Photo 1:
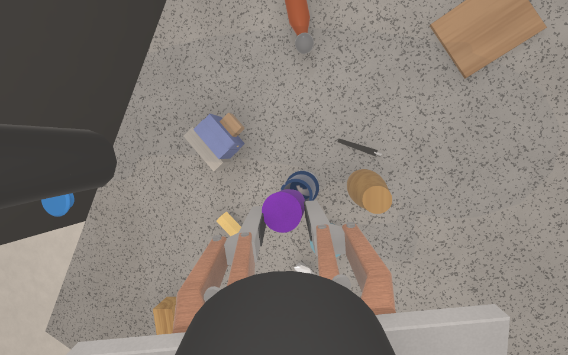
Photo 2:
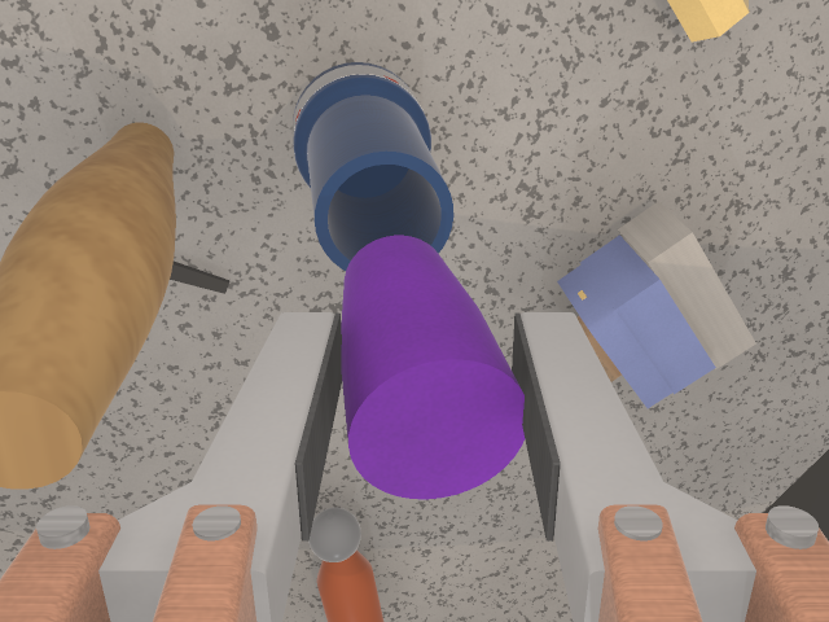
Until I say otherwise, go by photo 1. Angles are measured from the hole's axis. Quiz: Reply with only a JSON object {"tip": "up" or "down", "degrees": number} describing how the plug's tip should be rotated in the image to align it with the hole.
{"tip": "up", "degrees": 2}
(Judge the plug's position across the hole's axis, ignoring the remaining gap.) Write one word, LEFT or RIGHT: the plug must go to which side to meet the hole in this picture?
LEFT
